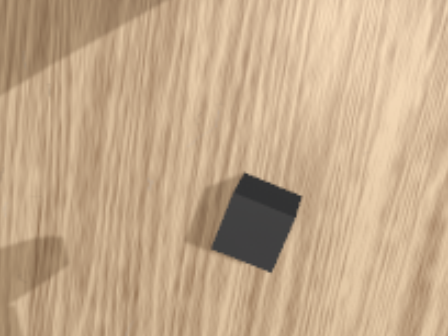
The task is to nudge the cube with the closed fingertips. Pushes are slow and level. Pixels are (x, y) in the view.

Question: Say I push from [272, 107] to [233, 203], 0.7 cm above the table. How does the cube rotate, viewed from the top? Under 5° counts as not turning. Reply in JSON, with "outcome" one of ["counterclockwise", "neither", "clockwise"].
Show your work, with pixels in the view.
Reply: In the view, it goes mostly down.
The center of mass is at [257, 221]. Projected to the push's height, it's at [259, 216].
The push's line passes left of the center of mass.
Pushing down, left of the center of mass, turns it counterclockwise.
Answer: {"outcome": "counterclockwise"}
